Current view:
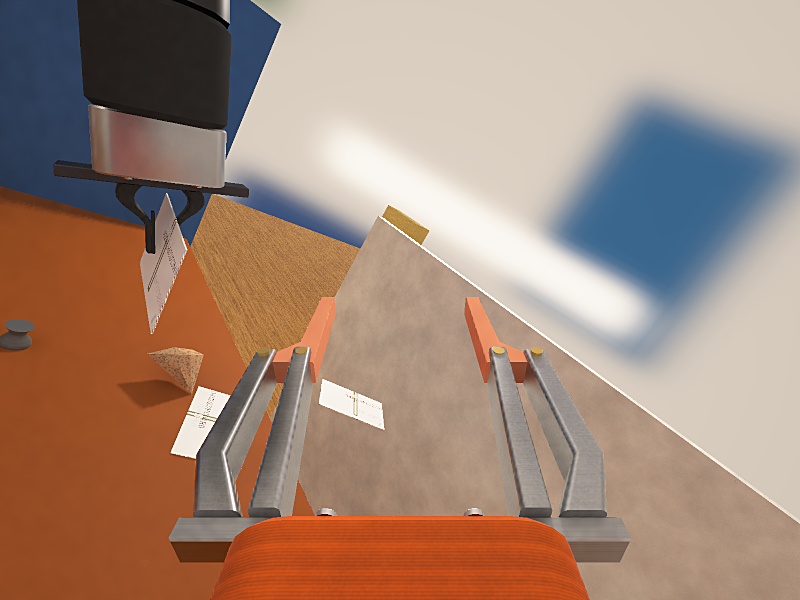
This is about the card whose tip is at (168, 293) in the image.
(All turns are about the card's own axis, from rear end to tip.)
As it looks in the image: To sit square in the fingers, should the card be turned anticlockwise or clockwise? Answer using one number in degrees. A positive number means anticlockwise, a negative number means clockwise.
17
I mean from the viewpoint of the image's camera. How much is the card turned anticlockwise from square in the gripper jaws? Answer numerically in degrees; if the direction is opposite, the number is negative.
-17
